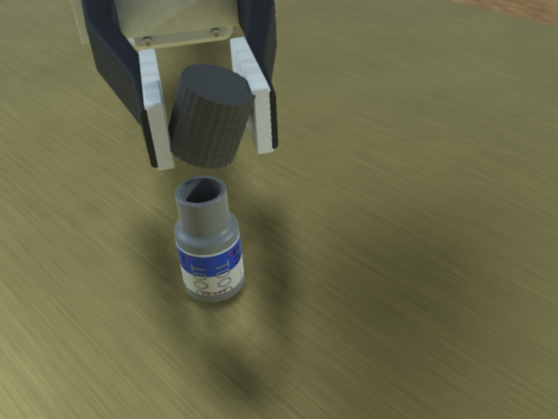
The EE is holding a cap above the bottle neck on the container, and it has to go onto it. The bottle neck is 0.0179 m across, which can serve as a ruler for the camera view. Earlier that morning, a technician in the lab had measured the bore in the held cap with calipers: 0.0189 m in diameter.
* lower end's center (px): [201, 146]
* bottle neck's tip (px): [200, 190]
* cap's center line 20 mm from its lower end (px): [216, 94]
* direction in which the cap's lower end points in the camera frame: [-0.31, 0.73, 0.60]
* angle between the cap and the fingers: 95°
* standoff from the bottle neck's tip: 16.9 mm
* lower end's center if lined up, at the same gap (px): [194, 149]
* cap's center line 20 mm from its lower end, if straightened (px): [193, 91]
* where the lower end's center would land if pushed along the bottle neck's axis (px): [207, 187]
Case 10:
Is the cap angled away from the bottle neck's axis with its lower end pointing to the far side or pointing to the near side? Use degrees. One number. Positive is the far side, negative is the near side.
5
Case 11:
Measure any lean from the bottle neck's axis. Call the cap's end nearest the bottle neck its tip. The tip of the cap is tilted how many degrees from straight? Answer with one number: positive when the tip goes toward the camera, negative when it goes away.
-5°
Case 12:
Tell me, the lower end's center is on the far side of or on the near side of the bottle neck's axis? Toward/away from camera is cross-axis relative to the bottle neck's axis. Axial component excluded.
far side
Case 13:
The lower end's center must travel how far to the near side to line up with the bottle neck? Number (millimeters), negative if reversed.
1.1
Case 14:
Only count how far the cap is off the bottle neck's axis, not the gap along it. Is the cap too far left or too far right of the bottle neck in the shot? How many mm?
Right, 2.4 mm
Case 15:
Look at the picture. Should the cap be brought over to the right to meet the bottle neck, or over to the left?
left
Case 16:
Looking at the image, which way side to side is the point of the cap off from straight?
Left
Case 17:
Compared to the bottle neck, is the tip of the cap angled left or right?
Left.
